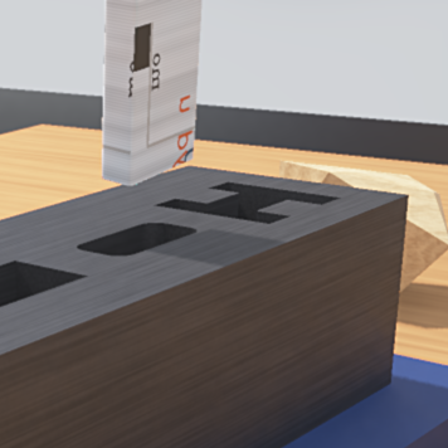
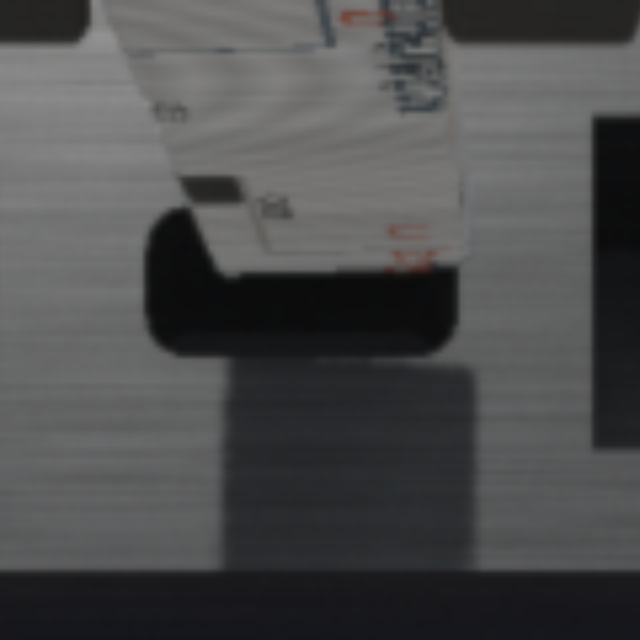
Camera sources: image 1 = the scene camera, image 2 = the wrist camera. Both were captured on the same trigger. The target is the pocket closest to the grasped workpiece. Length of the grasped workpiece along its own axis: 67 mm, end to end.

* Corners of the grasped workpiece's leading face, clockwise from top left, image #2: (215, 182), (471, 175), (471, 267), (215, 274)
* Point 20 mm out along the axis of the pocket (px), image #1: (139, 119)
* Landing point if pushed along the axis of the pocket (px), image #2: (339, 280)
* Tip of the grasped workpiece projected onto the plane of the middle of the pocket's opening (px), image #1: (147, 235)

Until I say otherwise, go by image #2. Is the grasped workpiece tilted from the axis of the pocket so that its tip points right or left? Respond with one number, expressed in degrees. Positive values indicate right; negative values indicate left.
5.0
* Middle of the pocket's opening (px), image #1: (137, 238)
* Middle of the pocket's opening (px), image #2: (301, 281)
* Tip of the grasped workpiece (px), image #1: (148, 168)
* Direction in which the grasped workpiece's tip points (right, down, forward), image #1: [0.02, 0.85, 0.52]
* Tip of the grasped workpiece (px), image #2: (343, 225)
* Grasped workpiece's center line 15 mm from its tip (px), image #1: (151, 79)
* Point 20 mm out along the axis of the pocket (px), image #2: (305, 181)

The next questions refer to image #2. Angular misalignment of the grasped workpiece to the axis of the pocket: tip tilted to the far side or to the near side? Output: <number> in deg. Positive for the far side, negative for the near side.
5.9
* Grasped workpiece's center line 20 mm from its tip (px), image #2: (321, 145)
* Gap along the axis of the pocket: 11.4 mm

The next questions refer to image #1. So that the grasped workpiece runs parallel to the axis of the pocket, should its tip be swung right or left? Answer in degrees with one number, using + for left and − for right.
-1.4

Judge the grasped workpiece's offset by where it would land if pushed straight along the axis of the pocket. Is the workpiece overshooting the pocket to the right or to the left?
right

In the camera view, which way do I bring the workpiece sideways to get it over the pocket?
To the left

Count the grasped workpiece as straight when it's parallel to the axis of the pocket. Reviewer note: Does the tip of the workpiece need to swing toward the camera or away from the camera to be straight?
The tip needs to swing 7.7° toward the camera.

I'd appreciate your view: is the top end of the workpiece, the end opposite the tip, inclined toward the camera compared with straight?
Yes

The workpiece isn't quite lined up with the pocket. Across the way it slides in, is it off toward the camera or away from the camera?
away

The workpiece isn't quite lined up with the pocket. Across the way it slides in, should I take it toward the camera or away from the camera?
toward
